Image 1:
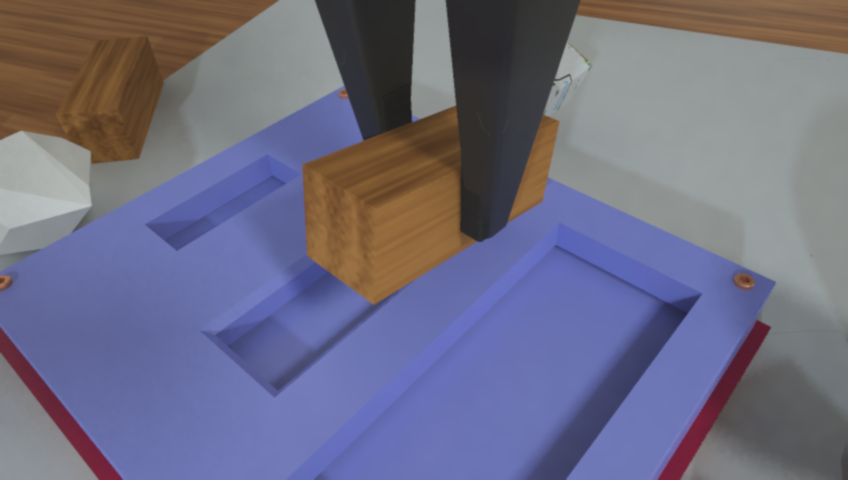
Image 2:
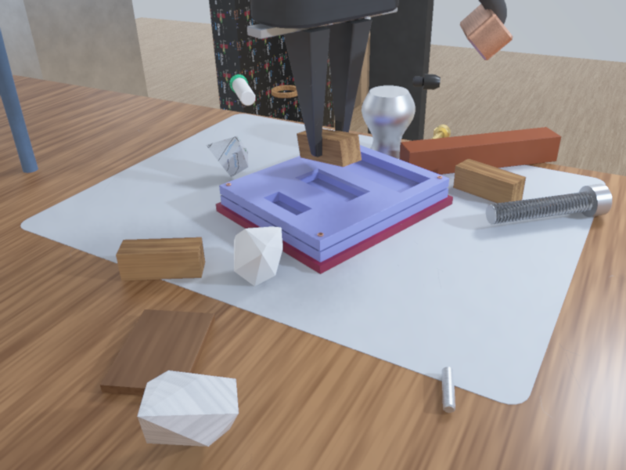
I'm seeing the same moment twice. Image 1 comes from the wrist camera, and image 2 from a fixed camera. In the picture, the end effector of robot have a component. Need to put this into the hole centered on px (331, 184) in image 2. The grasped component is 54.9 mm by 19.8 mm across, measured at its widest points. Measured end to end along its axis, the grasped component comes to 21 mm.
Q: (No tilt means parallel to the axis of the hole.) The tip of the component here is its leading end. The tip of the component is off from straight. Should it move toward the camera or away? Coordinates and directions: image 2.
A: away
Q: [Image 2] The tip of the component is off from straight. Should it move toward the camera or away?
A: away
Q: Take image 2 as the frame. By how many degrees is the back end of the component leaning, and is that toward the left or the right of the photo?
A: 7°, toward the left.
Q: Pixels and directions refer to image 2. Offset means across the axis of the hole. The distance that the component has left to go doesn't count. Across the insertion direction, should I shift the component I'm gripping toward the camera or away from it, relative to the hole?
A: I should shift it toward the camera.
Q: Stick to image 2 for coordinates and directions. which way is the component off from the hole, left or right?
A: left
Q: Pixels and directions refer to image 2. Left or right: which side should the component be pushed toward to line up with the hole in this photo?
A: right
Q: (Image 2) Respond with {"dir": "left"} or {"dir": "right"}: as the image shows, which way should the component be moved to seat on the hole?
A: {"dir": "right"}
